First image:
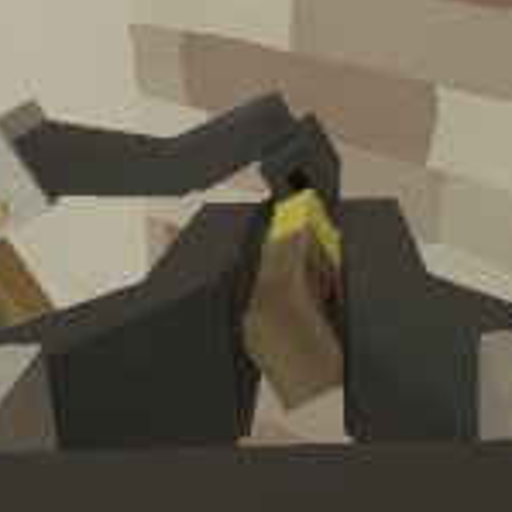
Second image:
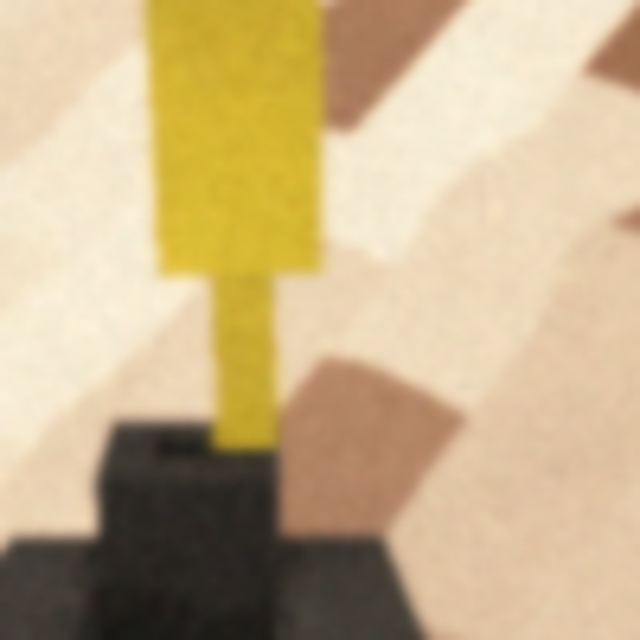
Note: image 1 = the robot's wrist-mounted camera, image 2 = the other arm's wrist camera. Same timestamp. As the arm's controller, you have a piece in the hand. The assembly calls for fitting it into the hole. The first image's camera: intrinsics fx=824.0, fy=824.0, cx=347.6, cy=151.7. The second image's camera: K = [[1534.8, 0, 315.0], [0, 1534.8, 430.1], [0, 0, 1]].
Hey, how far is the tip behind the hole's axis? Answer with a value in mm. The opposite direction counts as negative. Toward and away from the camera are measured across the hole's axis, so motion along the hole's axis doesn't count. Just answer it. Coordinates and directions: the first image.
2
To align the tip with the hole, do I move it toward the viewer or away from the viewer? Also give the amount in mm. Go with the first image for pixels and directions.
2 mm toward
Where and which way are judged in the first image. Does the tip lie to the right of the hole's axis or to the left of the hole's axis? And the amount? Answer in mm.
2 mm right
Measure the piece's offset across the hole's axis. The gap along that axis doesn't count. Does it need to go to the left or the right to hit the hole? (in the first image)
left
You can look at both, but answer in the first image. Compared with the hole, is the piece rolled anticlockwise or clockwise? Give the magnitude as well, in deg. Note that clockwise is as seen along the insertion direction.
Hard to tell from this view: probably between 9° clockwise and 24° anticlockwise. I'd look again from closer, or from another side.
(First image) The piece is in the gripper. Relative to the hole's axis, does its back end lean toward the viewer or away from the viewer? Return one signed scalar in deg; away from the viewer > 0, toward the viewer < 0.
-1
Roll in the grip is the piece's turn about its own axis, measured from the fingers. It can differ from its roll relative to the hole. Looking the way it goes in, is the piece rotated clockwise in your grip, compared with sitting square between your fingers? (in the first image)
No
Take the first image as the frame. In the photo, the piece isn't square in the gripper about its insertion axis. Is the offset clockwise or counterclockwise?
Counterclockwise
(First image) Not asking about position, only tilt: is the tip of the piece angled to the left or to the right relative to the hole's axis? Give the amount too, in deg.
0°
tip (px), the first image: (311, 200)
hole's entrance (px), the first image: (299, 183)
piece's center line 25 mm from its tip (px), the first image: (305, 256)
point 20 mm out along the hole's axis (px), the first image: (291, 226)
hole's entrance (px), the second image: (191, 447)
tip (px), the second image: (247, 442)
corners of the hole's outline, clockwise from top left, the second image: (158, 438), (227, 438), (224, 456), (154, 456)
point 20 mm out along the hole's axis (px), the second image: (180, 115)
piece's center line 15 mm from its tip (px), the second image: (240, 197)
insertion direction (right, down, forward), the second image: [0.00, 0.93, 0.38]
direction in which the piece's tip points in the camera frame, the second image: [0.01, 0.93, 0.36]
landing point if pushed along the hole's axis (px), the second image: (247, 445)
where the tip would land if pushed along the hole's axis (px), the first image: (311, 200)
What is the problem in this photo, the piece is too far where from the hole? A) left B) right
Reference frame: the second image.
B
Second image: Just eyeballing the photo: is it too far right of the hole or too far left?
It's too far right.
